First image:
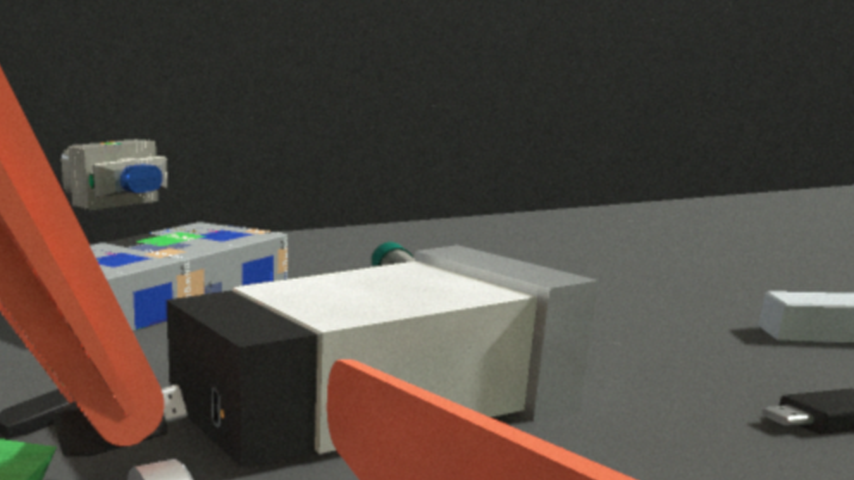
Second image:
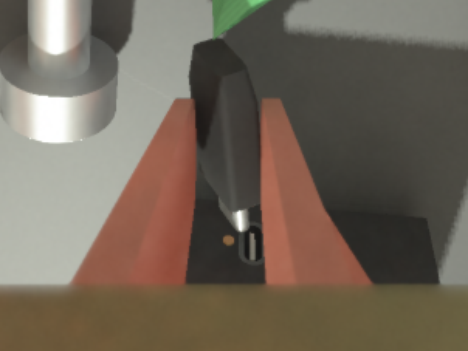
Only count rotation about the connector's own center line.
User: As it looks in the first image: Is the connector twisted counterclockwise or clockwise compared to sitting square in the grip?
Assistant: counterclockwise
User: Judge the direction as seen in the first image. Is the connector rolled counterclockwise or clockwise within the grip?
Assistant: counterclockwise
